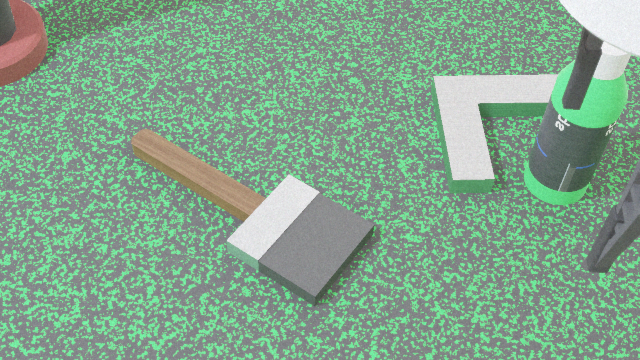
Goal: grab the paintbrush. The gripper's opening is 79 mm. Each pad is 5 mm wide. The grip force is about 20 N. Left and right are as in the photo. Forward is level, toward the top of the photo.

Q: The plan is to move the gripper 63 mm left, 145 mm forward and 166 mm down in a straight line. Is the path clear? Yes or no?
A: Yes
